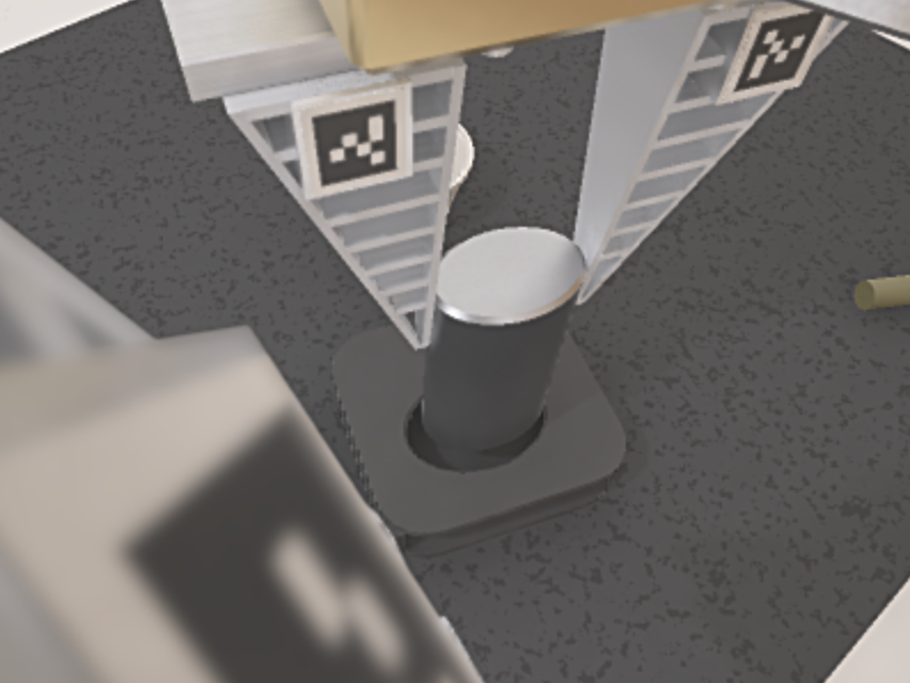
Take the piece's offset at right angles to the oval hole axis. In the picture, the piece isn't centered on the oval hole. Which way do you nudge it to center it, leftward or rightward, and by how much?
Leftward, 1.6 mm

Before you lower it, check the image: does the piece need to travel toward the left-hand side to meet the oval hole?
Yes

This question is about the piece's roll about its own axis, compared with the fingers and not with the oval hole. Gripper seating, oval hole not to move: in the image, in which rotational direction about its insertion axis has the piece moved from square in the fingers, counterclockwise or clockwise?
Counterclockwise

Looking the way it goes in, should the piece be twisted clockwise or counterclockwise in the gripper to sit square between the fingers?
It should be twisted clockwise in the gripper.

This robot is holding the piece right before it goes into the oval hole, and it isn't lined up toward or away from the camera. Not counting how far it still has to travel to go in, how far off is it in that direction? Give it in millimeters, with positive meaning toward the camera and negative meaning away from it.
-2.8 mm

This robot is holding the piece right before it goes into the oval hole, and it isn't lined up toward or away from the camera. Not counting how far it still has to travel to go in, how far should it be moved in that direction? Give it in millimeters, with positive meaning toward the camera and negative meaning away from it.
+2.8 mm

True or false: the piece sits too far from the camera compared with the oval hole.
True

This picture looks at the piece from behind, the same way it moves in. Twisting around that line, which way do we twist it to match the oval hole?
Clockwise.
